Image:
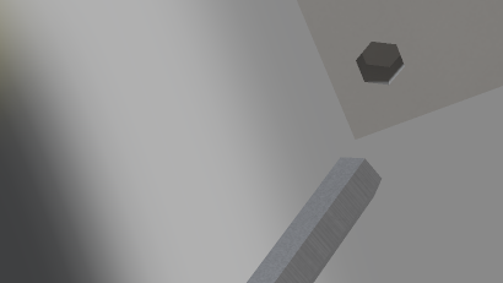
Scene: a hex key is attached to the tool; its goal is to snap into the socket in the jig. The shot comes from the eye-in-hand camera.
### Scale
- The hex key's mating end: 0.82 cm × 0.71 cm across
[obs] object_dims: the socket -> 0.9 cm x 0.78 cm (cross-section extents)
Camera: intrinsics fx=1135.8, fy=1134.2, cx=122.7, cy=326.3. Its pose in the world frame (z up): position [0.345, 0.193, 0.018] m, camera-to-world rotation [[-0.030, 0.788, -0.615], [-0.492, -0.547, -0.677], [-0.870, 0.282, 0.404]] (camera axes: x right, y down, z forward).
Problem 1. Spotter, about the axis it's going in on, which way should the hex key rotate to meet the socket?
Clockwise
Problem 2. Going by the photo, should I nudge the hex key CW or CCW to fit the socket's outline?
Nudge it 18.2° CW.
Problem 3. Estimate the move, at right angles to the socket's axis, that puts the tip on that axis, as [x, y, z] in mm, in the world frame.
[-0.6, 1.6, -2.9]
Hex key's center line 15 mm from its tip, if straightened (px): (354, 218)
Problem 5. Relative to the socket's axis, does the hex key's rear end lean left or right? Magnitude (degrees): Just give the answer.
21.0 degrees left
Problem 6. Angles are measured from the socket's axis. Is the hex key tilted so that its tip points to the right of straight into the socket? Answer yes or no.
yes
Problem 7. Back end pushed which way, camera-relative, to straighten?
Toward the camera.
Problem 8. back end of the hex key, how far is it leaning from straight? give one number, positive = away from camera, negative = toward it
+15.7°
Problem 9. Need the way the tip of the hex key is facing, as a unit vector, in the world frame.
[-0.86, -0.27, -0.43]
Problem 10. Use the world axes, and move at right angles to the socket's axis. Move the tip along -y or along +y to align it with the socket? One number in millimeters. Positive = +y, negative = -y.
1.6
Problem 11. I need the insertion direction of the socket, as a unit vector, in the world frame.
[-0.93, -0.38, 0.00]
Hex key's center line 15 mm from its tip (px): (315, 234)
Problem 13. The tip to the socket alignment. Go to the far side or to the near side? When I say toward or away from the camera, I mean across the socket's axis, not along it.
Near side
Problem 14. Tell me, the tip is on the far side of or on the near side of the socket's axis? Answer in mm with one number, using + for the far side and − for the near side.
2.8
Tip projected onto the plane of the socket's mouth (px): (368, 77)
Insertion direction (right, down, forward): [0.21, -0.53, 0.82]
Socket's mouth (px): (380, 63)
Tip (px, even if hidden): (358, 175)
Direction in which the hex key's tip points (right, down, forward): [0.53, -0.65, 0.54]
